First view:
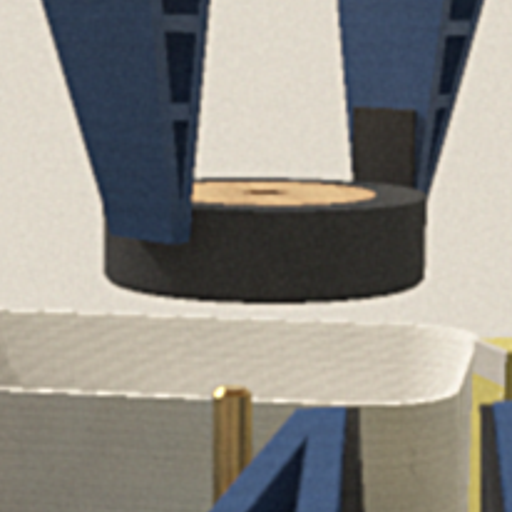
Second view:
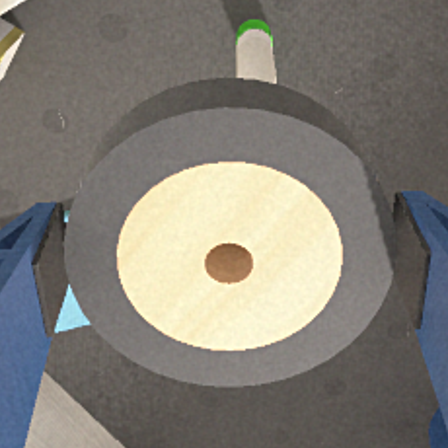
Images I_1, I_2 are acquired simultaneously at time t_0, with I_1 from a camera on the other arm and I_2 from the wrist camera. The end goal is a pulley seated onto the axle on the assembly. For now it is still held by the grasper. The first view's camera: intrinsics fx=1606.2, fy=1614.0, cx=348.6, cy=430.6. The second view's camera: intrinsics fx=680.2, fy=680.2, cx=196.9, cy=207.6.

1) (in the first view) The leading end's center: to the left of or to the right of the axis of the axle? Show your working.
Leading end at (265, 278), axle at (232, 387)
Gap along the axis ≈ 16.8 mm
Pushed straight on, it lands at (264, 383)
Its miss has a component of 32.4 px to the right
Scale that way ≈ 6.27 px/mm
Offset = 32.4 / 6.27 = 5.2 mm
Answer: right

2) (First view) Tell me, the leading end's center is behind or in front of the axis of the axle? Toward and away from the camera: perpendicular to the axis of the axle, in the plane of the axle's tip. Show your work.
The first view: leading end at (265, 278), axle at (232, 387)
The second view: leading end at (227, 219), axle at (262, 178)
Let g be the gap along the axis, d the offset away from the first view's camera, and s the offset to the right in the first view
s ≈ 5.2 mm
In the first view it looks 17.2 mm out along the axis: 0.98 g + 0.18 d = 17.2
In the second view it looks -6.3 mm across the axis (right is positive): -0.77 d - 0.64 s = -6.3
Solving: g = 16.8 mm, d = 3.9 mm
Answer: behind

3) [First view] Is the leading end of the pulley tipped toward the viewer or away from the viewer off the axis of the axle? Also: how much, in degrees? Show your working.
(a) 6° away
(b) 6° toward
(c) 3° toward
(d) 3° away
If it were straight, the pulley would be seen about 84° from end-on
It's seen about 81° from end-on
Its rear end leans 84 - 81 = 3° toward the viewer, so its leading end points away from the viewer
Answer: d
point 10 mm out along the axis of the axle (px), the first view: (232, 324)
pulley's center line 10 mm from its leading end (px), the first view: (265, 215)
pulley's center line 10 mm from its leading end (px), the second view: (228, 251)
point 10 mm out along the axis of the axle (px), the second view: (263, 204)
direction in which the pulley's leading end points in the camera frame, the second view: [0.02, -0.49, 0.87]
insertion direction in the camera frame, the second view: [0.05, -0.51, 0.86]
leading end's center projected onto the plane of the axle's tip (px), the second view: (229, 173)
